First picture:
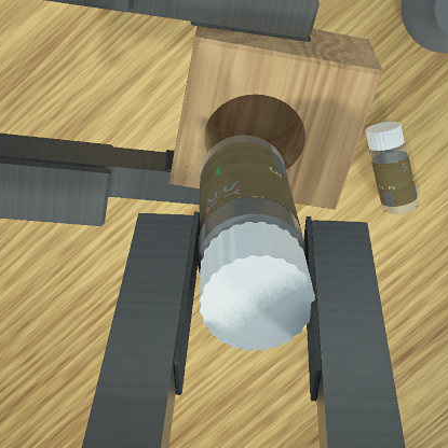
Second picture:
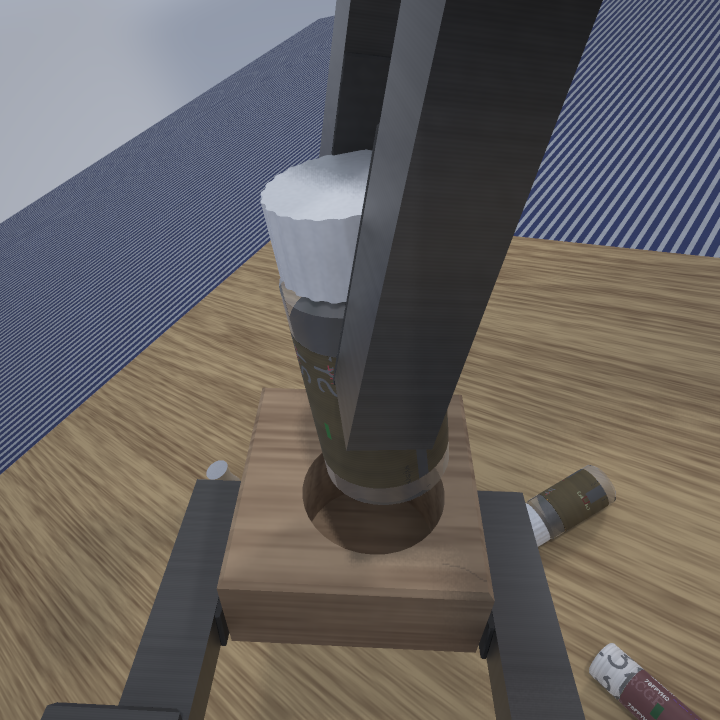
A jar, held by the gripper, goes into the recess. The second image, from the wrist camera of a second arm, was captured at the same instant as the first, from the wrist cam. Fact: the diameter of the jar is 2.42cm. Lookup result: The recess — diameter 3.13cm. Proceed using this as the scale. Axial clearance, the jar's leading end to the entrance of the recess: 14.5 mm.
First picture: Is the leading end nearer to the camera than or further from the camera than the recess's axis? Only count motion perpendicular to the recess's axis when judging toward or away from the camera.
further
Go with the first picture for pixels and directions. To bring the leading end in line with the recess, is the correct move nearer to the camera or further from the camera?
nearer
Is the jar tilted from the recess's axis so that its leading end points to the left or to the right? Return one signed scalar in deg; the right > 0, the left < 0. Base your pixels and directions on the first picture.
-3
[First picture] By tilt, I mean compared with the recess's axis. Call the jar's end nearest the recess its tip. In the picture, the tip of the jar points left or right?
left
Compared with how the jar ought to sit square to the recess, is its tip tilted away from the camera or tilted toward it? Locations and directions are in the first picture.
Away from the camera
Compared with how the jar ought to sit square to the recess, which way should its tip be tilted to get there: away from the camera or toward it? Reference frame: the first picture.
Toward it
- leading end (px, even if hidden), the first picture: (242, 170)
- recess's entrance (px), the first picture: (254, 138)
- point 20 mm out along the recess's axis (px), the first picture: (256, 177)
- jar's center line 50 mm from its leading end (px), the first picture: (254, 280)
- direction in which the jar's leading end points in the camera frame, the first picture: [-0.06, -0.32, 0.95]
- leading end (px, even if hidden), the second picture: (387, 460)
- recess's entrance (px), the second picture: (373, 489)
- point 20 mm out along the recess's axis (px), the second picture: (377, 428)
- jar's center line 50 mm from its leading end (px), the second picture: (351, 231)
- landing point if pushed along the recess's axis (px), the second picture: (384, 503)
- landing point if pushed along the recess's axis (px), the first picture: (242, 142)
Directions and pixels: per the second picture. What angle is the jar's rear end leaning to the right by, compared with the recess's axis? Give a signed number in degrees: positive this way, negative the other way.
-9
